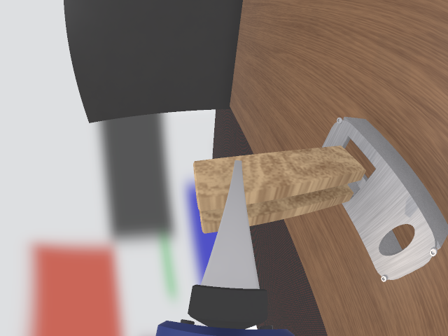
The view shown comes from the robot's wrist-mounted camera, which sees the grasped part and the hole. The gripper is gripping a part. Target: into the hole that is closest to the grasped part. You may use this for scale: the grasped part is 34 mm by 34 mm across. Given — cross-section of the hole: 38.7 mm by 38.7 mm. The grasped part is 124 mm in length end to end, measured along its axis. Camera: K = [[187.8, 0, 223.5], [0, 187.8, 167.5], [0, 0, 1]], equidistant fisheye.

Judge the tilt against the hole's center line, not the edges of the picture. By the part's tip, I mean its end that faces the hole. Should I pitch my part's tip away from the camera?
Yes.

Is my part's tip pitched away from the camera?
No.

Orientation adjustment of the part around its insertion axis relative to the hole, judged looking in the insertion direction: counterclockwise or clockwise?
clockwise

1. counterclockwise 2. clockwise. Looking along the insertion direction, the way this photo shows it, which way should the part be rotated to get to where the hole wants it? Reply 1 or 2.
2

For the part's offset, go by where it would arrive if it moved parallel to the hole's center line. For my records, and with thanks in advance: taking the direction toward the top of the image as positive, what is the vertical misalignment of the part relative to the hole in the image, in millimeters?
-3.7 mm
